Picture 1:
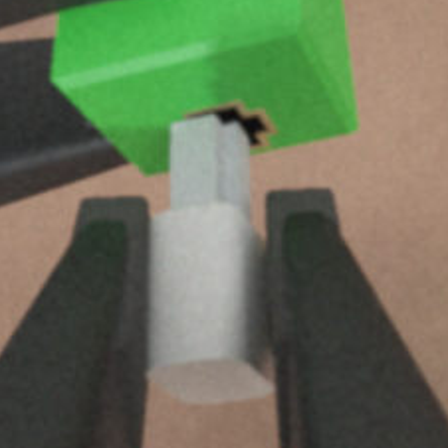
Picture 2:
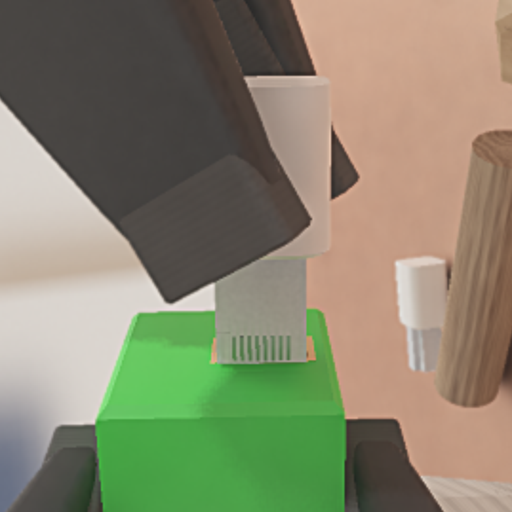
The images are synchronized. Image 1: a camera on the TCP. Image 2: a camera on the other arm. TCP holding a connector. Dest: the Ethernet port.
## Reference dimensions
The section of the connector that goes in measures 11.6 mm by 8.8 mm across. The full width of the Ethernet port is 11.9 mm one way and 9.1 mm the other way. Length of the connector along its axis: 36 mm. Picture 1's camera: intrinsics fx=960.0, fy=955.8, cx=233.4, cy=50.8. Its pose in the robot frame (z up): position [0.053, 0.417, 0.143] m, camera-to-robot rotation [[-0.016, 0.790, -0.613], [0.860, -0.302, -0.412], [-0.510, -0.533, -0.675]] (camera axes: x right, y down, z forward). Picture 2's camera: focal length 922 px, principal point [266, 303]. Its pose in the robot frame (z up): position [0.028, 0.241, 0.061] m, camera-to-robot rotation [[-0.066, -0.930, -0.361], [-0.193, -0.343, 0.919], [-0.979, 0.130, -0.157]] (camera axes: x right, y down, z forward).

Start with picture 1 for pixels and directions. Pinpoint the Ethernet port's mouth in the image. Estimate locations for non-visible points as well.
[227, 130]
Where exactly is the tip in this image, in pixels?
[207, 137]
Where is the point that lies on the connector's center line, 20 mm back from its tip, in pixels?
[209, 265]
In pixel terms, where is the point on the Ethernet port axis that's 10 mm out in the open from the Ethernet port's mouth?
[229, 191]
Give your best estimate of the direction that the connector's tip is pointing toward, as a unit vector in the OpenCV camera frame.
[-0.03, -0.81, 0.58]
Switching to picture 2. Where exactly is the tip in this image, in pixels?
[261, 354]
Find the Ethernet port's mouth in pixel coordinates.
[262, 349]
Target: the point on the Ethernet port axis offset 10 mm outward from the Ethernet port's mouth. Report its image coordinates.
[261, 279]
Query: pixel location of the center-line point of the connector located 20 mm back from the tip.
[258, 208]
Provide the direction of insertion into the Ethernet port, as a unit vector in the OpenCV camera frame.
[0.02, 0.94, 0.33]
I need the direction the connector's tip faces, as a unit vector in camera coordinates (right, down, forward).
[0.02, 0.94, 0.33]
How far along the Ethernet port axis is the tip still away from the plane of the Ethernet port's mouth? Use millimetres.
0.5 mm
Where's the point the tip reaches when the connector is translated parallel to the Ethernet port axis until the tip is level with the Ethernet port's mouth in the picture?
[261, 358]
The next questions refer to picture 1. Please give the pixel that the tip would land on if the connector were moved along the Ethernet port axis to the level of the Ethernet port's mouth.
[207, 134]
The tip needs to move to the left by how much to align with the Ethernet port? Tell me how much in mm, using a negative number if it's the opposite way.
-3.0
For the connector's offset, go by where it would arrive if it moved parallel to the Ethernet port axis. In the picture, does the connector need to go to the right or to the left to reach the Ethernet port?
It needs to go to the right.
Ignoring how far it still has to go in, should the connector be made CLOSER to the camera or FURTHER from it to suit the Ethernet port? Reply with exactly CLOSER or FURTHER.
CLOSER
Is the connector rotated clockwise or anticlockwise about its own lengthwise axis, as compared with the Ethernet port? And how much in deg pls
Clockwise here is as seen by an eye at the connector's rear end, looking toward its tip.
1° clockwise
